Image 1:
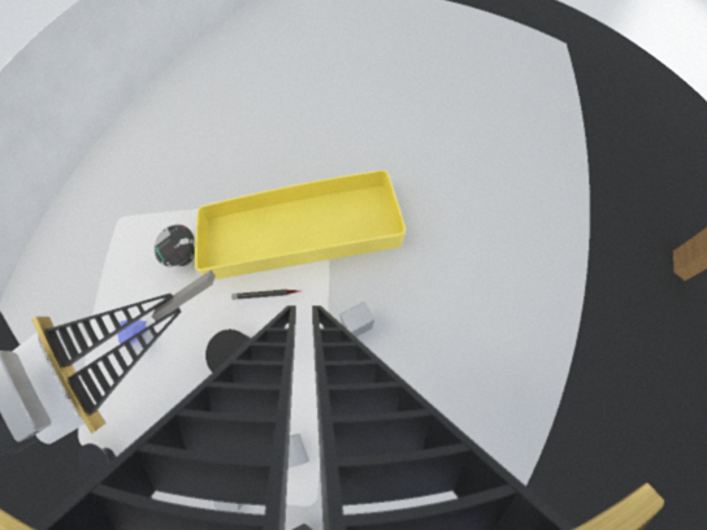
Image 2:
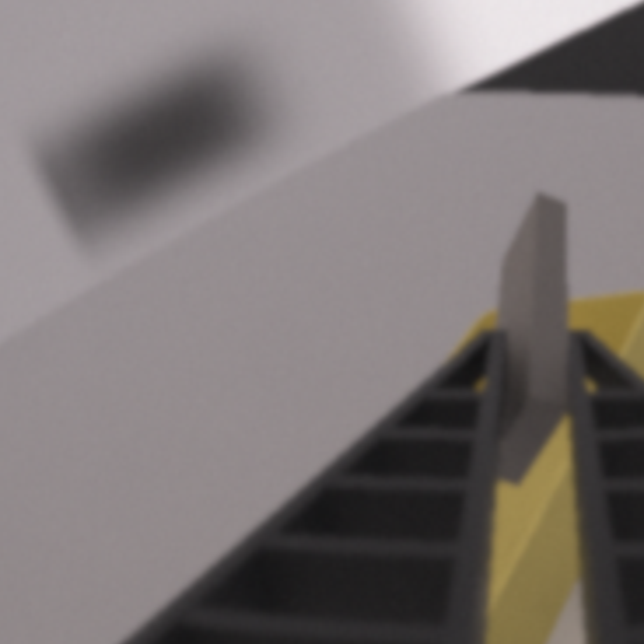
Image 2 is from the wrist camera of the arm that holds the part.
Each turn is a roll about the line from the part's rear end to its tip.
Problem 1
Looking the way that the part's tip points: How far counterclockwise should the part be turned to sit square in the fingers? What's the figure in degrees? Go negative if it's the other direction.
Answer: 24.0
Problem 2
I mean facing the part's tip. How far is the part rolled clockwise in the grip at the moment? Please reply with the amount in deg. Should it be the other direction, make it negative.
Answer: -24.0
